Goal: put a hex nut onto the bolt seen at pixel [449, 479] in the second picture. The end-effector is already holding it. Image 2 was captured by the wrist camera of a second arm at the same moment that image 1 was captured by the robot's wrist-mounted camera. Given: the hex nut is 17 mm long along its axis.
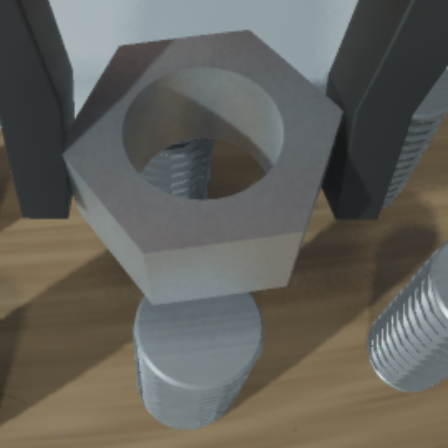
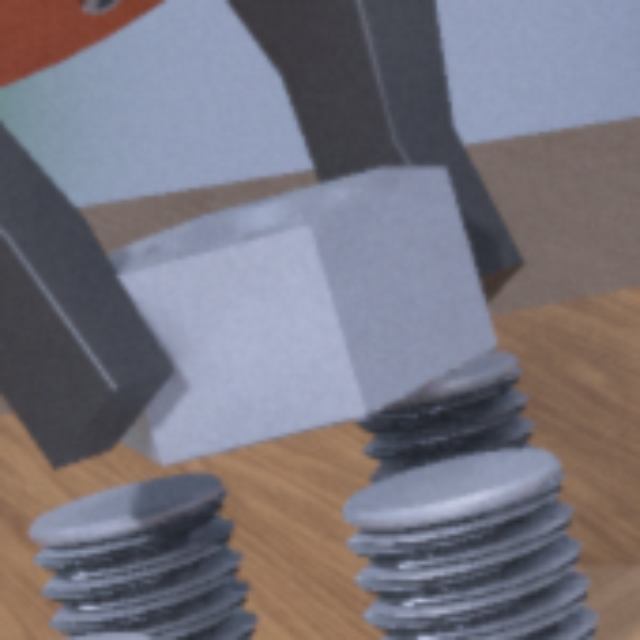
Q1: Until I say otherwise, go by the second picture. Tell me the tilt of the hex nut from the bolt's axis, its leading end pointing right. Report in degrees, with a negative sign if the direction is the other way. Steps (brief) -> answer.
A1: Leading end at (306, 397)
10 mm back along its center line: (274, 293)
If it were straight, that would be at (280, 291)
The difference has a component of 6.1 px left
At about 11.05 px/mm, that's 6.1 / 11.05 = 0.6 mm
Its tail end leans asin(0.6 / 10) = 3° that way, so its leading end points right
So: 3
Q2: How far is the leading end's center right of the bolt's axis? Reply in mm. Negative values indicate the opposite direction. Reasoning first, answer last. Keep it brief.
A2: Leading end at (306, 397), bolt at (449, 479)
Gap along the axis ≈ 7.9 mm
Pushed straight on, it lands at (326, 480)
Its miss has a component of 119.9 px left
Scale that way ≈ 11.28 px/mm
Offset = 119.9 / 11.28 = 10.6 mm
So: -10.6
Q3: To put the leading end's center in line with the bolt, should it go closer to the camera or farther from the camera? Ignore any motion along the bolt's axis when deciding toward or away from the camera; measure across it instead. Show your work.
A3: The second picture: leading end at (306, 397), bolt at (449, 479)
The first picture: leading end at (203, 195), bolt at (199, 325)
Let g be the gap along the axis, d the offset away from the second picture's camera, and s the offset to the right in the second picture
s ≈ -10.6 mm
In the second picture it looks 10.3 mm out along the axis: 0.98 g + 0.19 d = 10.3
In the first picture it looks 18.7 mm out along the axis: 0.32 g + 0.85 d - 0.42 s = 18.7
Solving: g = 7.8 mm, d = 13.8 mm
So: Closer
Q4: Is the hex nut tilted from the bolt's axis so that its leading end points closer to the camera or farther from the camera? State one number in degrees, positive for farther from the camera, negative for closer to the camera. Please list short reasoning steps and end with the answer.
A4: If it were straight, the hex nut would be seen about 82° from end-on
It's seen about 80° from end-on
Its tail end leans 82 - 80 = 2° closer to the camera, so its leading end points farther from the camera
So: 2
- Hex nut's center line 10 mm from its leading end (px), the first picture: (203, 159)
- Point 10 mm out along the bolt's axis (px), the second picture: (422, 367)
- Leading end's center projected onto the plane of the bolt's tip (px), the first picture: (199, 220)
